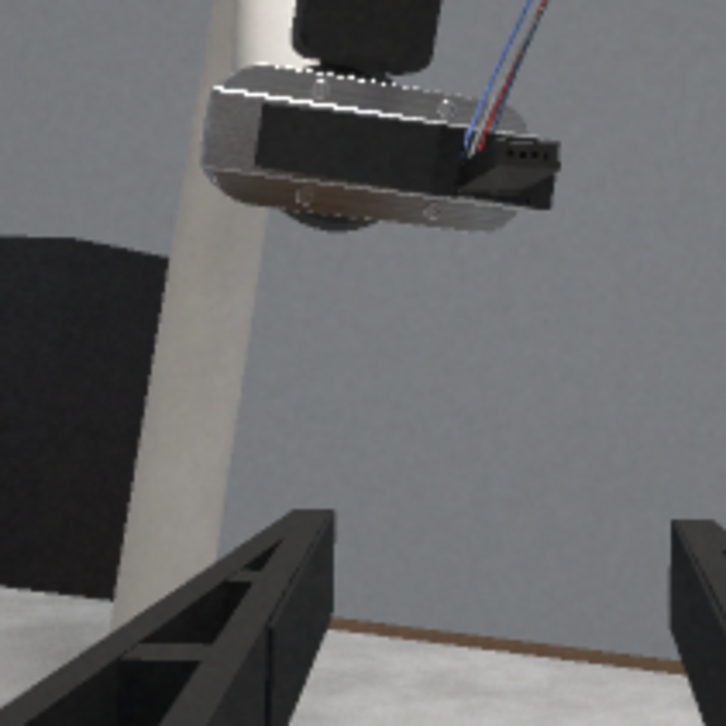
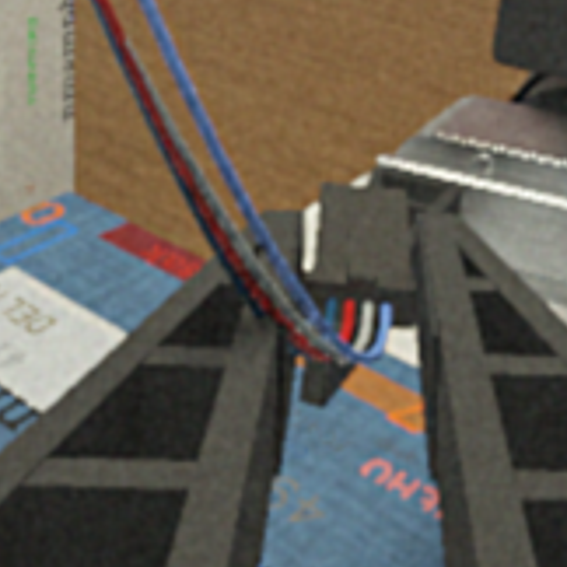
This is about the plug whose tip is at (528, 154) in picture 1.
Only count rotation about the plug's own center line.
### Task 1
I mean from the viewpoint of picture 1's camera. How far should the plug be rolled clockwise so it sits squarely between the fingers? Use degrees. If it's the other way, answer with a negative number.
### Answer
5

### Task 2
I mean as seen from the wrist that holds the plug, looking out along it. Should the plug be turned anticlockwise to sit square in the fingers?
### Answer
yes

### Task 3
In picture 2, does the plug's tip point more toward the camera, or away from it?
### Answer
away

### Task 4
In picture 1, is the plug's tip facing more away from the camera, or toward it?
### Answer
toward
